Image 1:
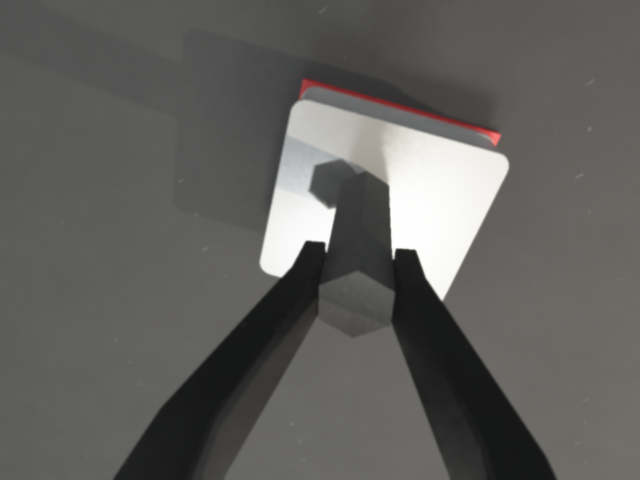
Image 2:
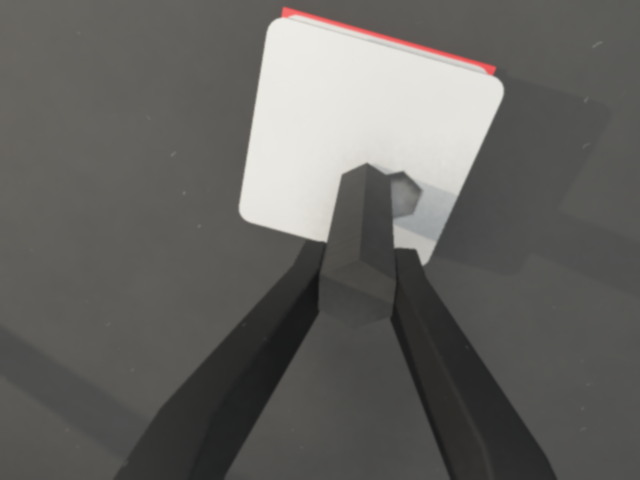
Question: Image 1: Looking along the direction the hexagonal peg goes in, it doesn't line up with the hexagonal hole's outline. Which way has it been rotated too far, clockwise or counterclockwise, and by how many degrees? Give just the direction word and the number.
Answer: counterclockwise 12

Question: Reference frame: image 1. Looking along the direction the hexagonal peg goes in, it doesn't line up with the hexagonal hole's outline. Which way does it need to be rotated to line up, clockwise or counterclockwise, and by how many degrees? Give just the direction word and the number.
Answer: clockwise 12

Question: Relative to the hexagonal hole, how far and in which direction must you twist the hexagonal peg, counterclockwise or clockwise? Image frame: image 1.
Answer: Twist it 12° clockwise.

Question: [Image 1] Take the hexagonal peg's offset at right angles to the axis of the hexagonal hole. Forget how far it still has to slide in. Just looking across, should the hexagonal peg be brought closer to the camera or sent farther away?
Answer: closer

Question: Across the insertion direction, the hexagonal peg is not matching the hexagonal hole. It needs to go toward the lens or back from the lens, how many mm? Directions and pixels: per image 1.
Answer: Toward the lens, 3 mm.

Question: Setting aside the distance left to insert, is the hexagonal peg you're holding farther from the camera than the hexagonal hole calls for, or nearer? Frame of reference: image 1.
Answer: Farther

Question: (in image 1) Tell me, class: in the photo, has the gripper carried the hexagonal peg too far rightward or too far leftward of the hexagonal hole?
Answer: It has carried it too far rightward.

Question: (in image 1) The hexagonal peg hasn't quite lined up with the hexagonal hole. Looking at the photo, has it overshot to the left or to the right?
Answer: It has overshot to the right.

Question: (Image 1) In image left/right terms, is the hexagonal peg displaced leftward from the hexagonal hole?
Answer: No
